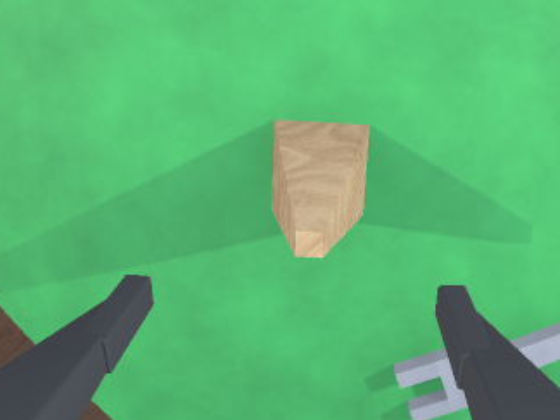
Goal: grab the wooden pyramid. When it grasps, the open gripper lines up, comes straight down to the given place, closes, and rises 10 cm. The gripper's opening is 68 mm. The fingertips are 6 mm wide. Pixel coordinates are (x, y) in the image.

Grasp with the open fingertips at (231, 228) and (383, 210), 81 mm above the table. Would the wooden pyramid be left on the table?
No
